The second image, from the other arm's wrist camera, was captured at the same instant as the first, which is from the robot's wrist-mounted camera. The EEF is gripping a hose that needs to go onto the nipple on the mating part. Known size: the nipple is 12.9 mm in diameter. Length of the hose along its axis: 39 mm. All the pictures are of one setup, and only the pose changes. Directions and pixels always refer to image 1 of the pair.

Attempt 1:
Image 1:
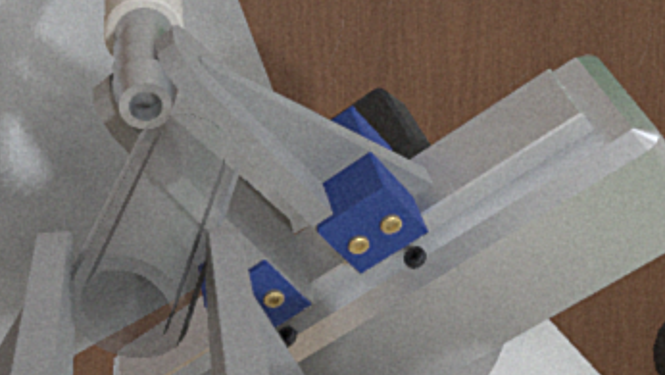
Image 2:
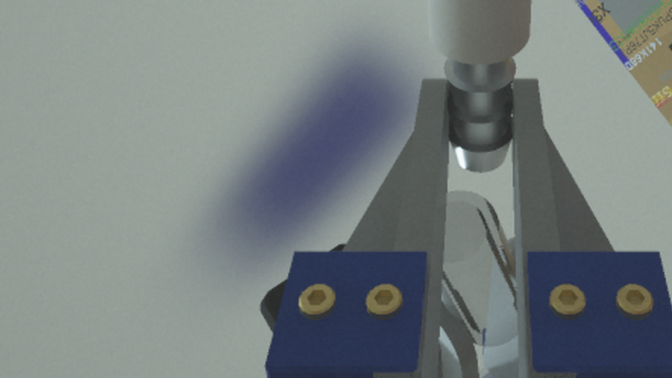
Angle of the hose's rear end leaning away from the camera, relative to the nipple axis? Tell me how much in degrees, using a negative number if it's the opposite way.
-1
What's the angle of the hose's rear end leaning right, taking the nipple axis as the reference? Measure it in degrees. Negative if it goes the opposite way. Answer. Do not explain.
-15
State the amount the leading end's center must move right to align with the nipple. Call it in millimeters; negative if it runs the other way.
-6.9

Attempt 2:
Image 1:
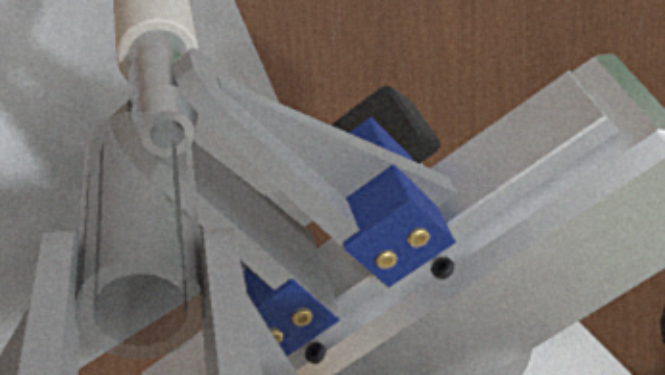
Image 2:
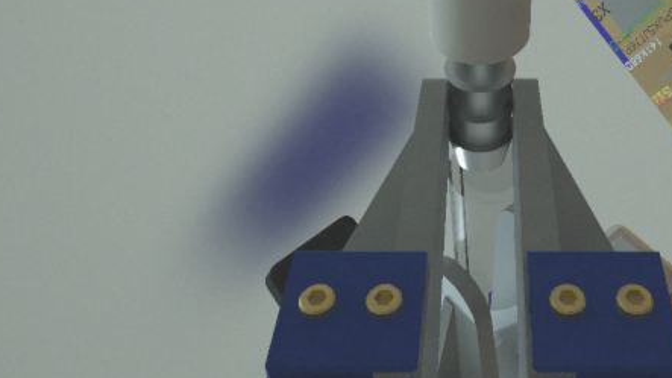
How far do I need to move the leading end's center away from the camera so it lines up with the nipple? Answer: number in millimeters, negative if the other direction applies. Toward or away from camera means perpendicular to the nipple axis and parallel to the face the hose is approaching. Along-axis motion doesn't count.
3.6
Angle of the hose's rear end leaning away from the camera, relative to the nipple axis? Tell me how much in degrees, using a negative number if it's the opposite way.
-1
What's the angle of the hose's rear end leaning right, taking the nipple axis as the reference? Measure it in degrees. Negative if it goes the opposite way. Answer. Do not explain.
-2
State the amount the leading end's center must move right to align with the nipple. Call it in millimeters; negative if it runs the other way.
5.5
